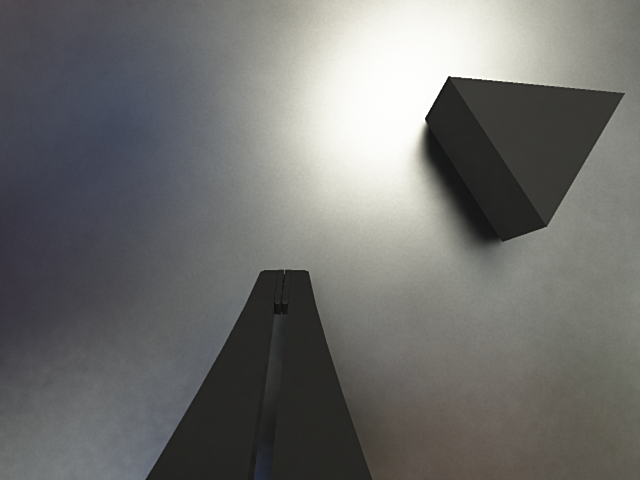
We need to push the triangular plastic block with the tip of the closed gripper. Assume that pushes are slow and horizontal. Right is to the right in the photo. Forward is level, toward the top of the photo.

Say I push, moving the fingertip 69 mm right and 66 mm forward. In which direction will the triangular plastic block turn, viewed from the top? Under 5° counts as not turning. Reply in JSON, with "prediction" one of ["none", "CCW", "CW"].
{"prediction": "CW"}

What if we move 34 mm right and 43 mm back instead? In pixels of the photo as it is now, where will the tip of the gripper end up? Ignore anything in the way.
(408, 433)

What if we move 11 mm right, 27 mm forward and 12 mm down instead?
(324, 195)

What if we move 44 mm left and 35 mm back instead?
(122, 402)

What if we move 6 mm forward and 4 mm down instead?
(286, 254)

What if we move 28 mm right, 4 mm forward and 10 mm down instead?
(379, 263)
